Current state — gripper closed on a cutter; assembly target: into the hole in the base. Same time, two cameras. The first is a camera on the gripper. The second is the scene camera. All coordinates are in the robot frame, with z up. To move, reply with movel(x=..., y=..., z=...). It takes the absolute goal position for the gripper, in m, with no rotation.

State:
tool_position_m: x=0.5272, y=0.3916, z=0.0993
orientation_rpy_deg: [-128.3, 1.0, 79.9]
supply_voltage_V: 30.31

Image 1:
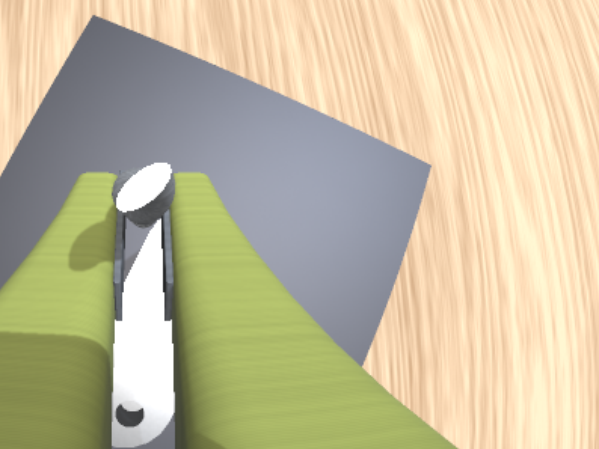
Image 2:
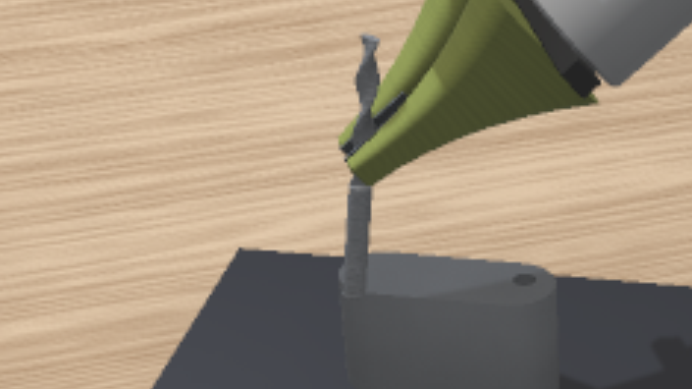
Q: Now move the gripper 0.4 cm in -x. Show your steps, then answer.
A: Now at x=0.5272, y=0.3916, z=0.0993
Move by x=-0.0040, y=0.0000, z=0.0000
x: 0.5272 - 0.0040 = 0.5232
y: 0.3916 + 0.0000 = 0.3916
z: 0.0993 + 0.0000 = 0.0993
Answer: movel(x=0.5232, y=0.3916, z=0.0993)
